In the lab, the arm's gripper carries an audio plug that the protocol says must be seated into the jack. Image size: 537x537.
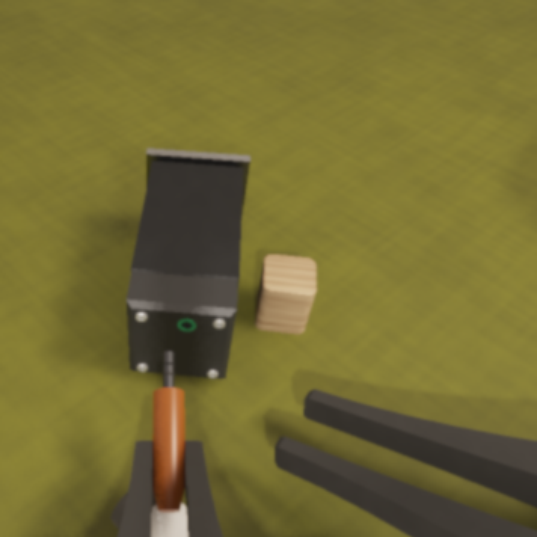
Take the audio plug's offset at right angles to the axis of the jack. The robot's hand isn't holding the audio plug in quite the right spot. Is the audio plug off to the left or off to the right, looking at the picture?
It's off to the left.
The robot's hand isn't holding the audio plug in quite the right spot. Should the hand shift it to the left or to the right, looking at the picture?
It should shift it to the right.
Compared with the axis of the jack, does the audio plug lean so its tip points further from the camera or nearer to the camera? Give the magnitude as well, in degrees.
15° nearer
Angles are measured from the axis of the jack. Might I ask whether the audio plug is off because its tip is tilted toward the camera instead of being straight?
Yes
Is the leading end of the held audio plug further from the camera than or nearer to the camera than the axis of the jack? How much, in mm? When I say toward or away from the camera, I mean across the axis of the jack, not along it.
8.7 mm nearer
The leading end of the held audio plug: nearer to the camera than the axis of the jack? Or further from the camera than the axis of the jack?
Nearer
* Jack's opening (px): (186, 325)
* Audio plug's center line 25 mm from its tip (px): (168, 426)
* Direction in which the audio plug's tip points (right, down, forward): [0.00, -0.91, 0.40]
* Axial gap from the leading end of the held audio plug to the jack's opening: 19.6 mm
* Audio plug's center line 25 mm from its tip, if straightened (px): (160, 417)
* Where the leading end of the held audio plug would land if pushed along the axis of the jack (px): (174, 307)
